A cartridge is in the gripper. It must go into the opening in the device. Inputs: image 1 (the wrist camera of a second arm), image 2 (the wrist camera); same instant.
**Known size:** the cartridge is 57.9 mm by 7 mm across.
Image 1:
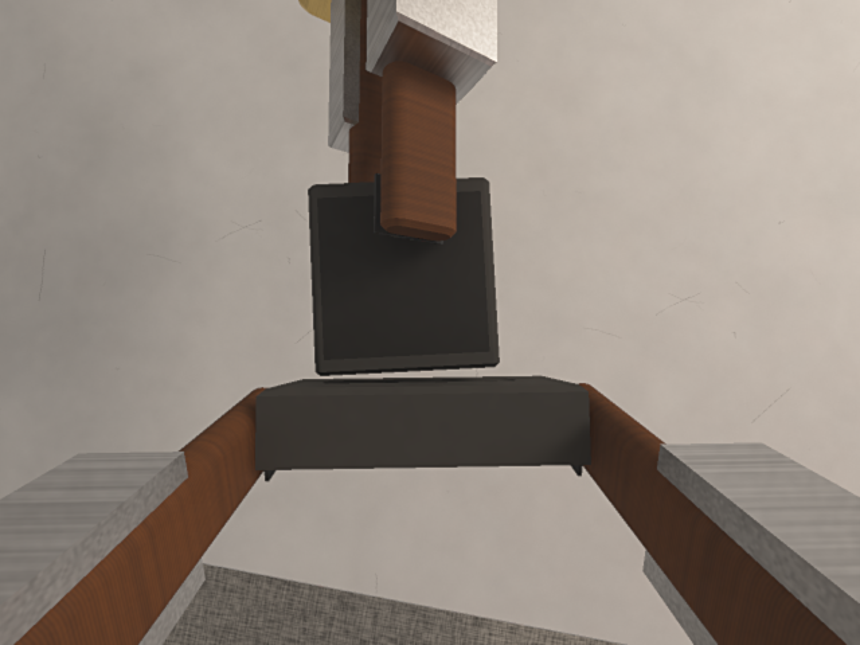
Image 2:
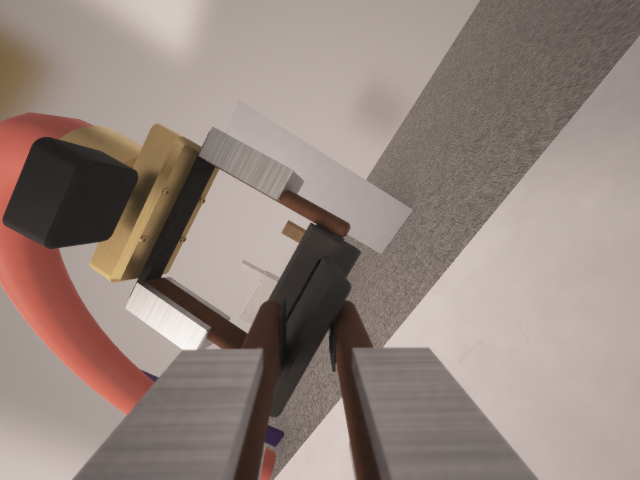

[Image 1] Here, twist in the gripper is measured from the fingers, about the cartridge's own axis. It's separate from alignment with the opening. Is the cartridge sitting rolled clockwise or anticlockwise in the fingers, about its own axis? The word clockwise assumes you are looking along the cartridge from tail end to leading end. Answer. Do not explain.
clockwise
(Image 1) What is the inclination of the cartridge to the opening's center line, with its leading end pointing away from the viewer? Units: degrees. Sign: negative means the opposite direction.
1
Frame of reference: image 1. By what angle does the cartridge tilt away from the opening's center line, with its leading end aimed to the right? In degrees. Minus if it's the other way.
2
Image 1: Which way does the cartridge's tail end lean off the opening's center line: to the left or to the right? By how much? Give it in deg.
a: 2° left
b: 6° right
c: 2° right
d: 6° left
a
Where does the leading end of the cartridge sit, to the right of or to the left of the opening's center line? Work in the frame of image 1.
left
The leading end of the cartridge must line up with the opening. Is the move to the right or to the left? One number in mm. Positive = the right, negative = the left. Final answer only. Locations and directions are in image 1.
3.6
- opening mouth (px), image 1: (419, 380)
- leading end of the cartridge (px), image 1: (408, 371)
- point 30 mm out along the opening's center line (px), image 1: (418, 286)
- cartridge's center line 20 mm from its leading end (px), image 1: (405, 308)
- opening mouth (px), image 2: (303, 303)
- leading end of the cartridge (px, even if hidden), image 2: (305, 299)
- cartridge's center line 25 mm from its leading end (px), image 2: (306, 315)
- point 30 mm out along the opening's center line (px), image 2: (302, 325)
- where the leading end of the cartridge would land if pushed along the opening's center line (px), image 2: (305, 297)
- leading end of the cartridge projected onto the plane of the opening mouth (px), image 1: (408, 381)
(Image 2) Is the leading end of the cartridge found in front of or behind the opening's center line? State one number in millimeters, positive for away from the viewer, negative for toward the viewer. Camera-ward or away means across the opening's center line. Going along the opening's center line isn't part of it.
-3.2
